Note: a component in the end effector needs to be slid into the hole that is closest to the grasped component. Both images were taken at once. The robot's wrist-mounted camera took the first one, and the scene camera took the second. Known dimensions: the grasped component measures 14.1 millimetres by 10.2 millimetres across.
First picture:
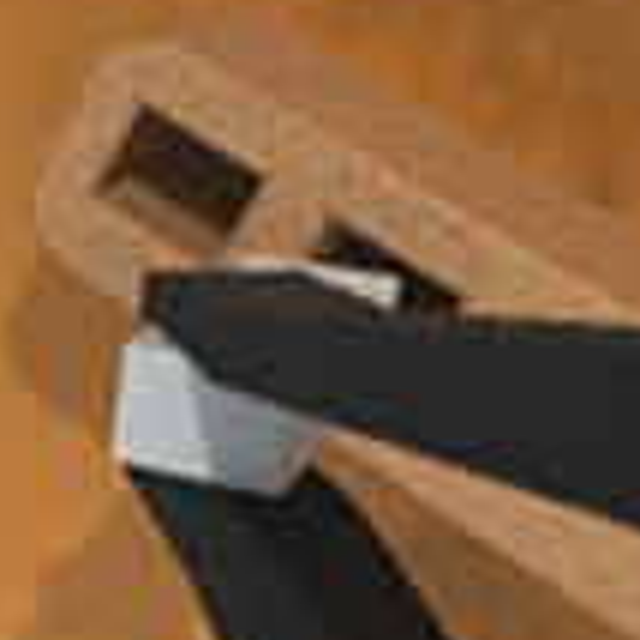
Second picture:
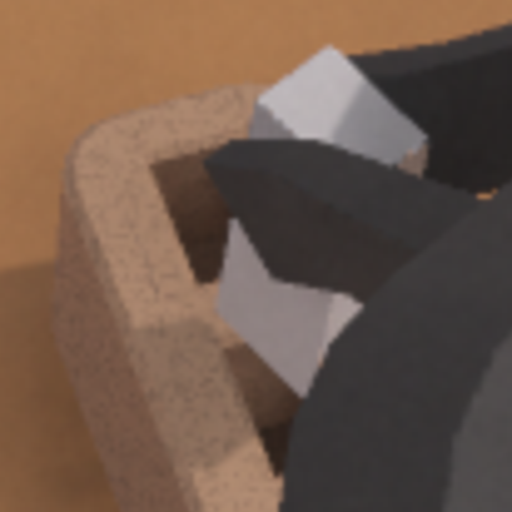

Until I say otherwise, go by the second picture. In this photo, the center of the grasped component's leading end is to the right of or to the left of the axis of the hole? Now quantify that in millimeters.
Left, 1.4 mm
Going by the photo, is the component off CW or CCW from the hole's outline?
It's off 23.3° CCW.
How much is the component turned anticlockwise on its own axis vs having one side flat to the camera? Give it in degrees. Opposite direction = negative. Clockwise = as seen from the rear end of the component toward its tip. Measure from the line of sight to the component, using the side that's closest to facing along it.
-35.9
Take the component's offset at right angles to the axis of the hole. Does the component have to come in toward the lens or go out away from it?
in
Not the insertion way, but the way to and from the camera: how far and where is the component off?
2.2 mm too far from the camera
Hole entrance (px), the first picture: (363,307)
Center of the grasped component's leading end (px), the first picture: (318,315)
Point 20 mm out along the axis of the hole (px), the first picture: (312,357)
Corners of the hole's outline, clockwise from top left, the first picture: (327,220), (463,302), (399,393), (270,312)
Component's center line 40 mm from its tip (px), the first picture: (200,418)
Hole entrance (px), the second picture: (302,393)
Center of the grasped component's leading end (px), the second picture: (297,331)
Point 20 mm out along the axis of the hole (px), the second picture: (317,295)
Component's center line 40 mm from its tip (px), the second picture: (342,120)
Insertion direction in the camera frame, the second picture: [0.00, 0.64, 0.77]
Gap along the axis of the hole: 8.6 mm
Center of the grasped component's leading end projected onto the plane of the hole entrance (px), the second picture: (291,373)
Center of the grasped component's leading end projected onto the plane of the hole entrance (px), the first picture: (340,295)
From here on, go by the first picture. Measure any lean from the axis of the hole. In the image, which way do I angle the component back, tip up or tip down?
Tip up
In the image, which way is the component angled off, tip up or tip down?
Tip down
